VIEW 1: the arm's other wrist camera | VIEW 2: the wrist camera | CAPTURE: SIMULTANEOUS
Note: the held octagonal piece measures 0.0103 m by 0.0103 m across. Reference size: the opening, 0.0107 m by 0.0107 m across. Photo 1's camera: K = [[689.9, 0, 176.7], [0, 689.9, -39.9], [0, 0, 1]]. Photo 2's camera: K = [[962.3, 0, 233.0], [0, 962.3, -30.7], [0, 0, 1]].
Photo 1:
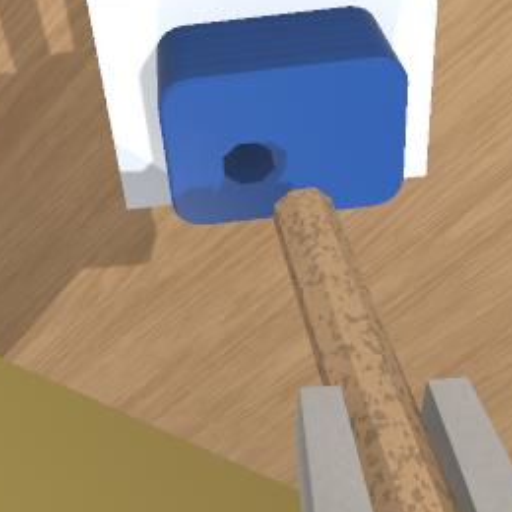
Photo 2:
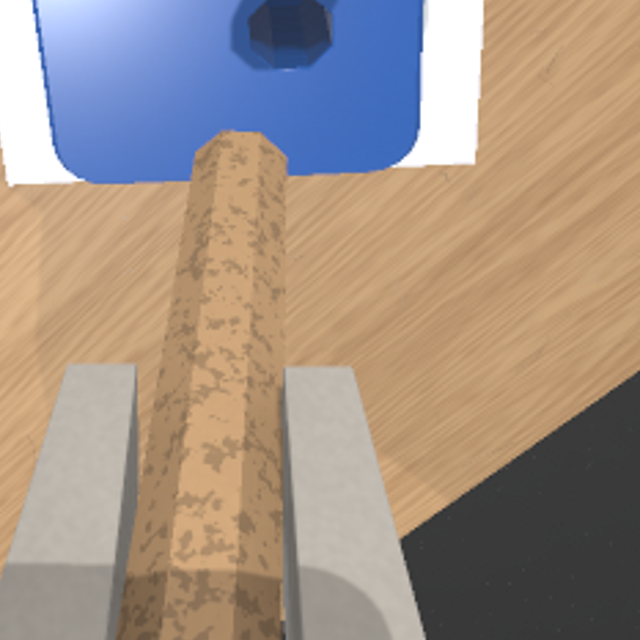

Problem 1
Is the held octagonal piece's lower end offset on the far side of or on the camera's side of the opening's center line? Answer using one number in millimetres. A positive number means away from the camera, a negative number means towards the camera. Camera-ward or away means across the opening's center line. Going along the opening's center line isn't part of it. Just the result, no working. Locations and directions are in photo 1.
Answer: -6
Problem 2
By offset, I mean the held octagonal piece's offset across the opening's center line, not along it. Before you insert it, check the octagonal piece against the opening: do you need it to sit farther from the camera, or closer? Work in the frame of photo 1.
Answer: Farther
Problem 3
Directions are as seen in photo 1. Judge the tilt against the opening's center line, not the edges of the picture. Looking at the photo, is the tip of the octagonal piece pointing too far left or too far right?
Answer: It's pointing too far left.
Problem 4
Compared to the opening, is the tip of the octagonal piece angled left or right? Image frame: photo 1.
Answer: Left.
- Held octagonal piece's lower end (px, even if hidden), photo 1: [301, 207]
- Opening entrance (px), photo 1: [249, 163]
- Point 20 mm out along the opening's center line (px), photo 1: [264, 240]
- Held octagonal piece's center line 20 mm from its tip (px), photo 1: [335, 304]
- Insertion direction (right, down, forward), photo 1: [-0.04, -0.44, 0.90]
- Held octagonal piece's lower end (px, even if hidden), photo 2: [240, 166]
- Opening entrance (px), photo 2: [290, 32]
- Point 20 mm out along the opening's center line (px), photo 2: [302, 113]
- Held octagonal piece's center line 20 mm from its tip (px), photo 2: [230, 288]
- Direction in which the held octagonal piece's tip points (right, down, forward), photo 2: [0.06, -0.39, 0.92]
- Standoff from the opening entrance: 20 mm
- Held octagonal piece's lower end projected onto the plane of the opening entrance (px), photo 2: [238, 81]
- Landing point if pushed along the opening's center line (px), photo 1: [281, 134]
